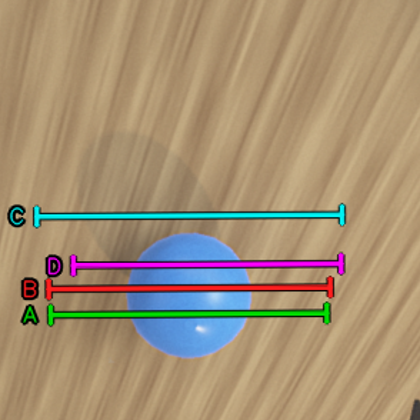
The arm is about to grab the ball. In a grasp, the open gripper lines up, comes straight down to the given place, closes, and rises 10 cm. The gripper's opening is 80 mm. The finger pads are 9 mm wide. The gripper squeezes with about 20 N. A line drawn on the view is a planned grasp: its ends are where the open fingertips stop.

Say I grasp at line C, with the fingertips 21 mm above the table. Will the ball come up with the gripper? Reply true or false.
false
